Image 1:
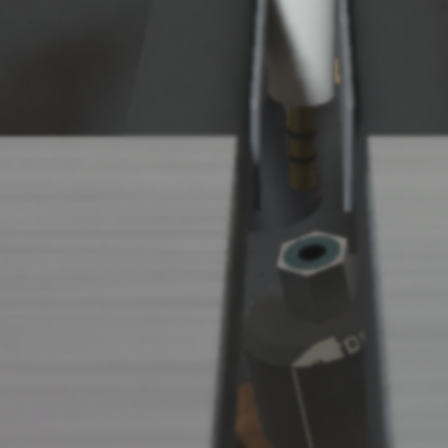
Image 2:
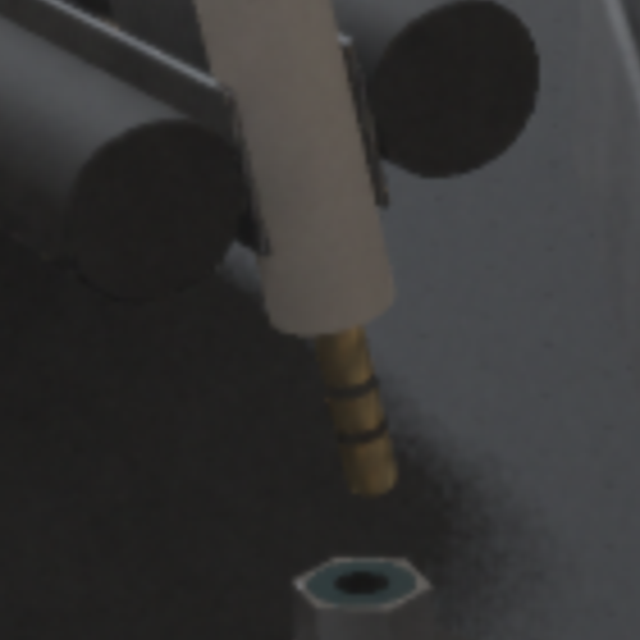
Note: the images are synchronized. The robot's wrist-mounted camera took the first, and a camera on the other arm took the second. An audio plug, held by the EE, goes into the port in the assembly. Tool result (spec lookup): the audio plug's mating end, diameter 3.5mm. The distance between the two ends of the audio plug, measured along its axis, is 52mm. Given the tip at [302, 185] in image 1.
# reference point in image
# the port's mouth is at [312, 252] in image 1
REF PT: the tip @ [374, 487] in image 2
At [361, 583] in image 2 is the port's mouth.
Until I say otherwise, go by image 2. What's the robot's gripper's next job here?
Swing the audio plug's tail end 9° right and 5° to the far side, pivoting on its tip. Move the audio plug 1 mm left and 3 mm to the far side. Then guide it straight in.
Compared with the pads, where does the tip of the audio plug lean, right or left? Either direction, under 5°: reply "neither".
neither
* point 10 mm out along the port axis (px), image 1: [298, 187]
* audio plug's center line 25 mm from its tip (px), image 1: [302, 9]
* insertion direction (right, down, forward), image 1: [0.18, 0.90, 0.40]
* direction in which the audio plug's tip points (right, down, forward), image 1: [0.00, 0.91, 0.41]
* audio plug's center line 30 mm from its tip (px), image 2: [282, 88]
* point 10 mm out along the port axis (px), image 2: [355, 450]
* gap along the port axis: 8 mm
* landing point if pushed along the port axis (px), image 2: [379, 599]
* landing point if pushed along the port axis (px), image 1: [313, 239]
